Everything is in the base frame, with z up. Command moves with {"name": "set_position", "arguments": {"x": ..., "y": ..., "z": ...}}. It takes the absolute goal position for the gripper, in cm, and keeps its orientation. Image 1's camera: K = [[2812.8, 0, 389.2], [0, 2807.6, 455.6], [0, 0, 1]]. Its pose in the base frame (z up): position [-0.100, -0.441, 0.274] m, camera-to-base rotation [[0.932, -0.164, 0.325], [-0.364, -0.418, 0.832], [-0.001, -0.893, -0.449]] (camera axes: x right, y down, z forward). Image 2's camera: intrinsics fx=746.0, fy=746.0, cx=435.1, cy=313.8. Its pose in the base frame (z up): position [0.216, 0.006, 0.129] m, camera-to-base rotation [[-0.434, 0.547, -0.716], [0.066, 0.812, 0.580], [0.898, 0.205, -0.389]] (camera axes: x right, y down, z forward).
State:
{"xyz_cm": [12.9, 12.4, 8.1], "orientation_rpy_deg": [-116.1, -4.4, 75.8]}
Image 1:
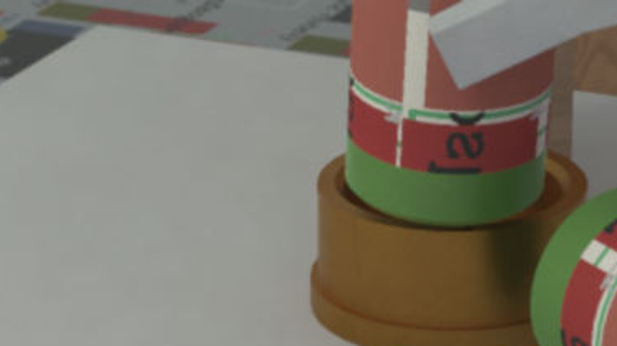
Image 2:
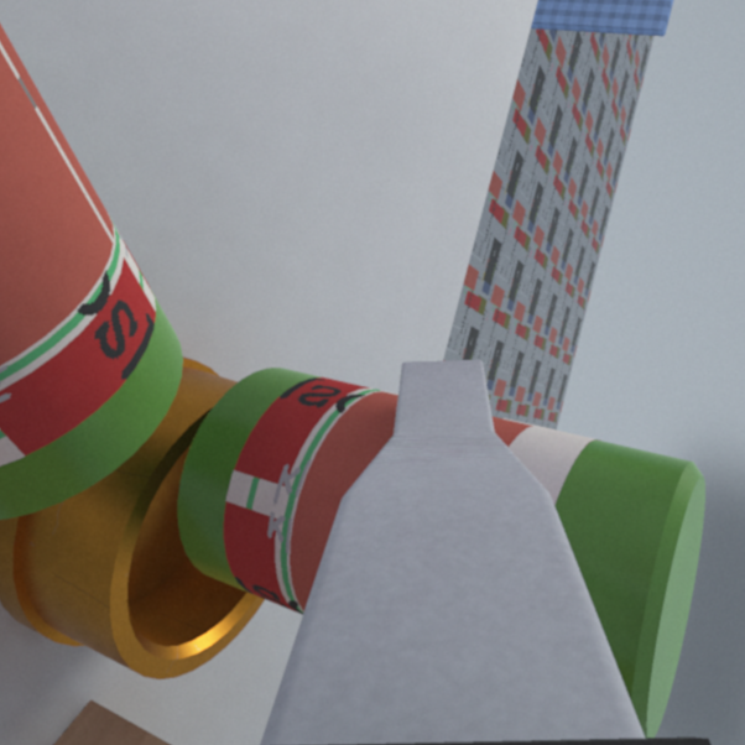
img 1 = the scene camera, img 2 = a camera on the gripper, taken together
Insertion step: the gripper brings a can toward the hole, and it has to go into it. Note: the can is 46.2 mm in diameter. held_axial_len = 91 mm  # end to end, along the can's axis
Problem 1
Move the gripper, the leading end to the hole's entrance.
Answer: {"name": "set_position", "arguments": {"x": 13.7, "y": 13.8, "z": 7.6}}
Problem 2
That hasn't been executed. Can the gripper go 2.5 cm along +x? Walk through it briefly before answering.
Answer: Now at [12.9, 12.4, 8.1]
Move by [2.5, 0.0, 0.0]
x: 12.9 + 2.5 = 15.4
y: 12.4 + 0.0 = 12.4
z: 8.1 + 0.0 = 8.1
Answer: {"name": "set_position", "arguments": {"x": 15.4, "y": 12.4, "z": 8.1}}
